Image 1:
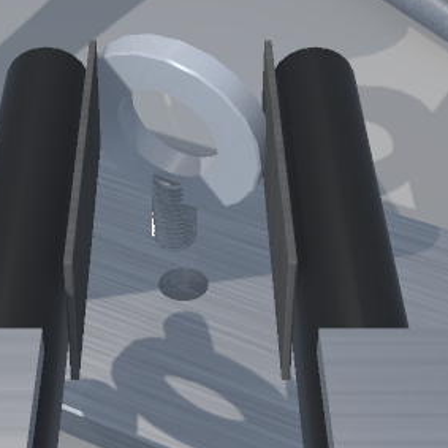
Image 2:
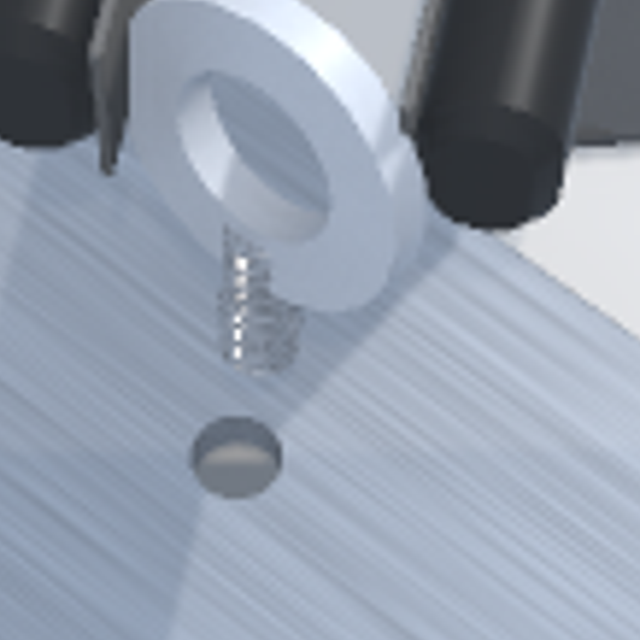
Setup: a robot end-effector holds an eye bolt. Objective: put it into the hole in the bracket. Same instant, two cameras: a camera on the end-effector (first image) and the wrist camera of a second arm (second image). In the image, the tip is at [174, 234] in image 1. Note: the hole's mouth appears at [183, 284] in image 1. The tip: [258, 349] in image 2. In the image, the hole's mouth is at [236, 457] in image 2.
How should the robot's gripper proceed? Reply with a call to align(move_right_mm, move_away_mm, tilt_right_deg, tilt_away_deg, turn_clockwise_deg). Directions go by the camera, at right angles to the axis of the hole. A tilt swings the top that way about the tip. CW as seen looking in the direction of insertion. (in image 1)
align(1.2, 3.4, 0, 13, 0)
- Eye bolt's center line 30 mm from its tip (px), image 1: [173, 74]
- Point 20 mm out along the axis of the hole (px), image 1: [183, 168]
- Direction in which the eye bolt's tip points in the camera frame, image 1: [0.00, 0.70, 0.71]
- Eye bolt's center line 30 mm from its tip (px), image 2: [274, 52]
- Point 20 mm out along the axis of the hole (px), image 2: [230, 333]
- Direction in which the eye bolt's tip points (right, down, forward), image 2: [-0.01, 0.52, 0.86]
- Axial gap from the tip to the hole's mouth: 11.6 mm
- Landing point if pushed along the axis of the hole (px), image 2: [261, 420]
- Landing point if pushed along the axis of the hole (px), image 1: [175, 300]
